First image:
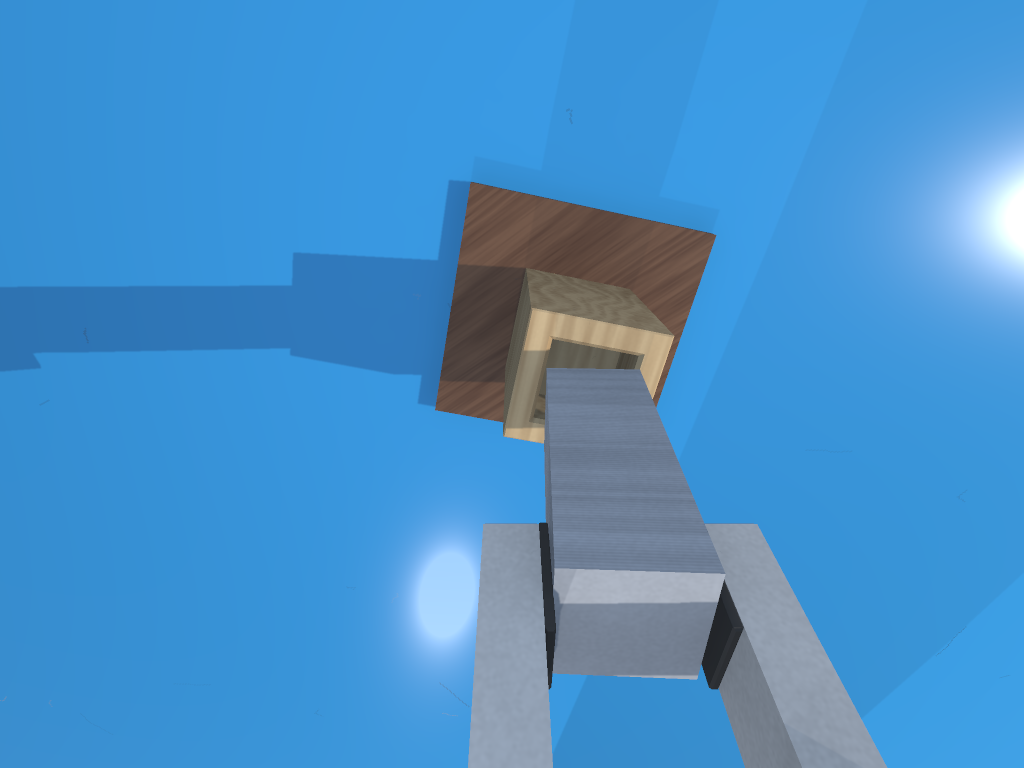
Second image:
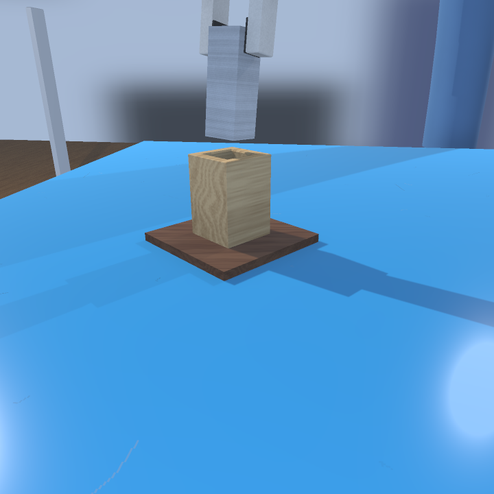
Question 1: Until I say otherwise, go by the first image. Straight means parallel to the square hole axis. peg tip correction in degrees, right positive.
-3.6
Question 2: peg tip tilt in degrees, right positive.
3.6
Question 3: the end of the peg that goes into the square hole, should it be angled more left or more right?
left
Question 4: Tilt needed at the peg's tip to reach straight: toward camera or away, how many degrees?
Away, 3.0°
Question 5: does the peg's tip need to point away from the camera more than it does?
yes
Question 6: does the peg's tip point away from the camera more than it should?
no
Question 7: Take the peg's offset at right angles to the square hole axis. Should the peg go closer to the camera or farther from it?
Closer
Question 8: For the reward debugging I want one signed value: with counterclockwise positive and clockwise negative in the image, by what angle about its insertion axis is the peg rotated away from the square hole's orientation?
11.3°
